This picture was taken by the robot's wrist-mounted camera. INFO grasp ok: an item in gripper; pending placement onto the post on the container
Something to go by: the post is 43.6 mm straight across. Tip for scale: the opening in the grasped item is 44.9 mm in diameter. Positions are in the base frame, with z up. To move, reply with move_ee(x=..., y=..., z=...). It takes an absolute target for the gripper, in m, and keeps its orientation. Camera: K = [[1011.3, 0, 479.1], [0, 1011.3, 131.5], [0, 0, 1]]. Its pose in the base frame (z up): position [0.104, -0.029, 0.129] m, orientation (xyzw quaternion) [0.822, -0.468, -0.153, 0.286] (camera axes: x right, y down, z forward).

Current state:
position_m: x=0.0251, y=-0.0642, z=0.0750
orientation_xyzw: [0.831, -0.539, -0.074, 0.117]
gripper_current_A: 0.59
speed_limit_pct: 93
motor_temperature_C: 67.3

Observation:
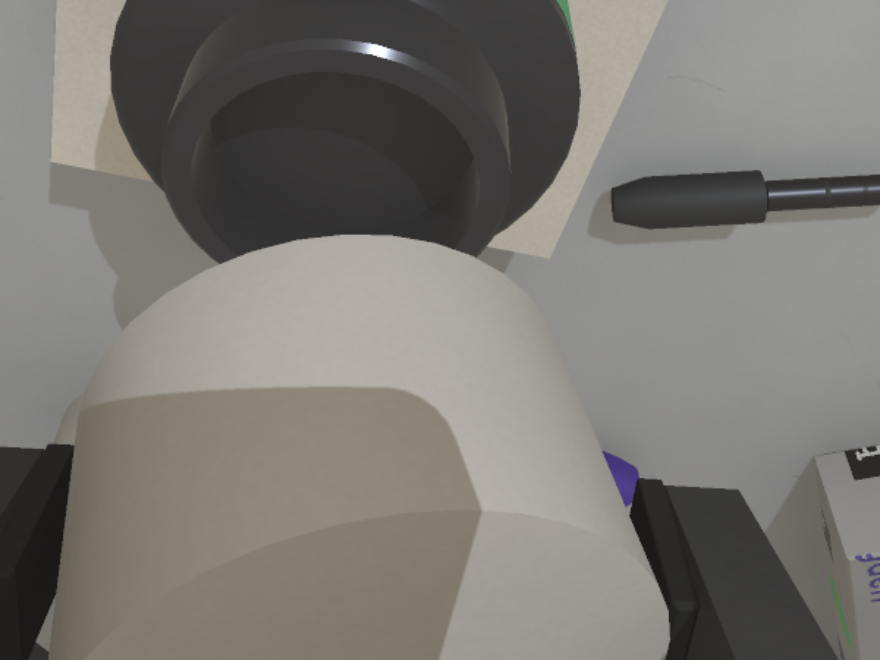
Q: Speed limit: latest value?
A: 93%
